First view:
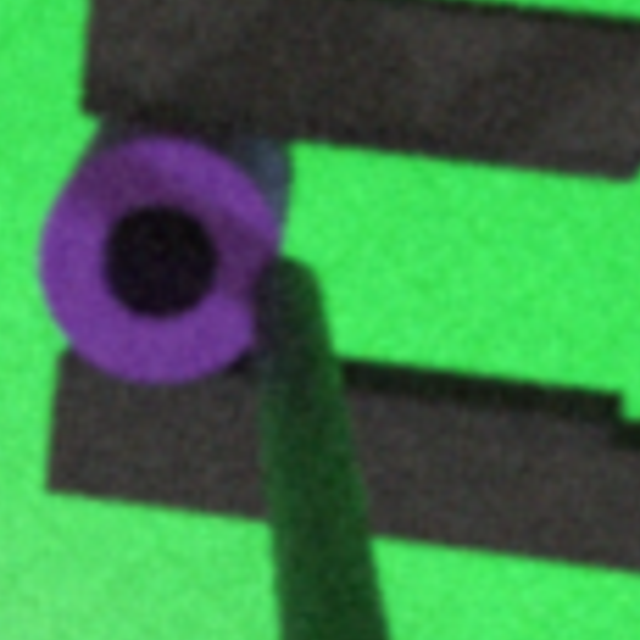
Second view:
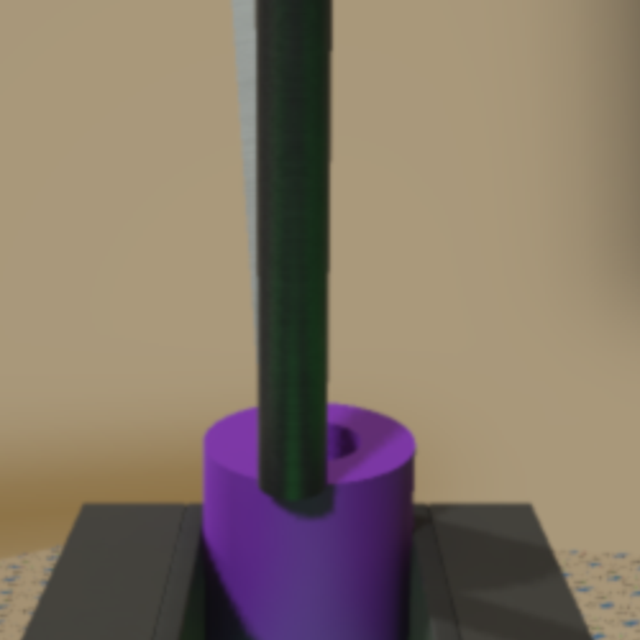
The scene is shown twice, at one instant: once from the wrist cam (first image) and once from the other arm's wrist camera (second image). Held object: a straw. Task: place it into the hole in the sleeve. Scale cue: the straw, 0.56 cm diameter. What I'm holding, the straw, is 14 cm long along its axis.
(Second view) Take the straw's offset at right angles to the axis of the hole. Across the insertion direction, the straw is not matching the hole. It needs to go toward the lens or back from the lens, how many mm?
Back from the lens, 9.5 mm.

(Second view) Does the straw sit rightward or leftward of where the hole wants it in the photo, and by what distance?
Leftward, 1.4 mm

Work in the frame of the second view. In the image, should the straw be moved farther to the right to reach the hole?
Yes

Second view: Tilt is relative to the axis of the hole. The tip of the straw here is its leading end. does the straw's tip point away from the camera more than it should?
yes

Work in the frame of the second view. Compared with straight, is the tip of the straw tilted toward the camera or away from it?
The tip is tilted 3° away from the camera.
